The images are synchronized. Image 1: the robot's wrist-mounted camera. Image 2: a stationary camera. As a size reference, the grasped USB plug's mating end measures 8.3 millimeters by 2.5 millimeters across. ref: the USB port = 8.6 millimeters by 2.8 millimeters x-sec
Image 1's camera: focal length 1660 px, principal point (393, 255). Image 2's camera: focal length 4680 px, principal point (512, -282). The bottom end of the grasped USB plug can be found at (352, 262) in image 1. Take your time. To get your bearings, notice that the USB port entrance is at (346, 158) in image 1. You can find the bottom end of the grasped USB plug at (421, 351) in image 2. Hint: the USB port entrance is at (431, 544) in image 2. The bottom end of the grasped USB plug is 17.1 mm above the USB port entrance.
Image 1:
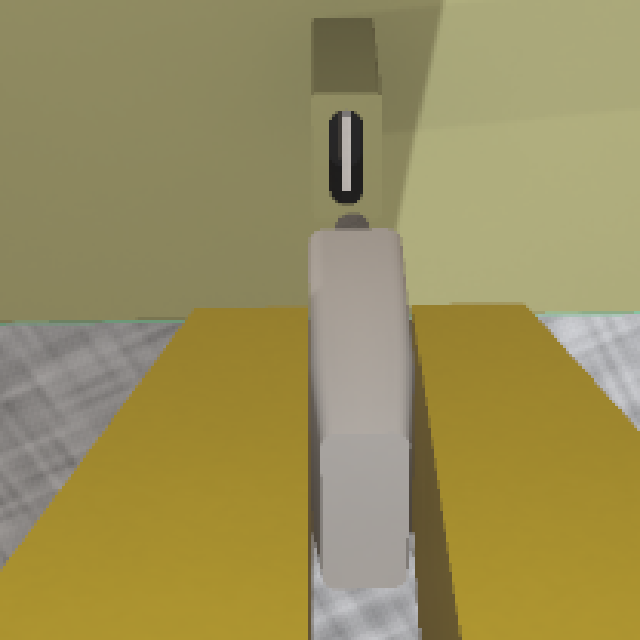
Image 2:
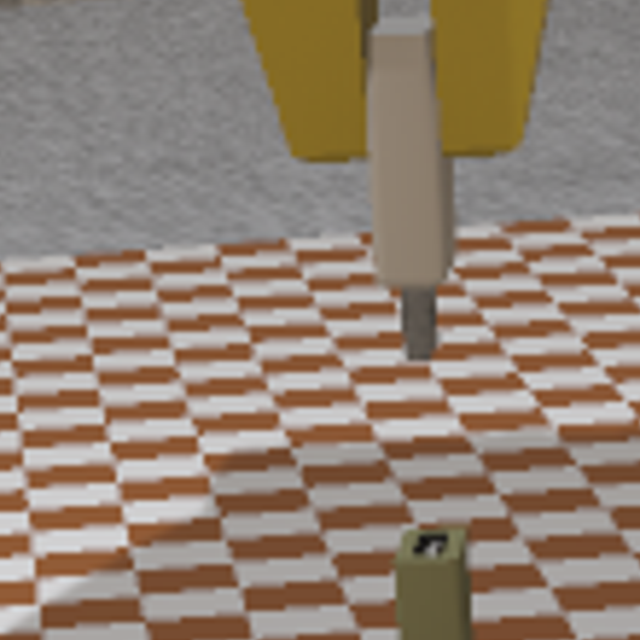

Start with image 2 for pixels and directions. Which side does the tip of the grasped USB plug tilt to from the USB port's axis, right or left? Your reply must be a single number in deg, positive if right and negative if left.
0
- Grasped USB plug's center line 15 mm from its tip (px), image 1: (358, 378)
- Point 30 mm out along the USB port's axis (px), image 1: (356, 361)
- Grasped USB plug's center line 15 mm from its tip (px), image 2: (412, 182)
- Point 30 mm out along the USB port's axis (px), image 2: (412, 205)
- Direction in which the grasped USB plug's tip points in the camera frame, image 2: [0.05, 1.00, 0.07]
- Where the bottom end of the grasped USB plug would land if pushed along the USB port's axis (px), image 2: (431, 544)
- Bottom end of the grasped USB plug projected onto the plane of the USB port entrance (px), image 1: (347, 157)
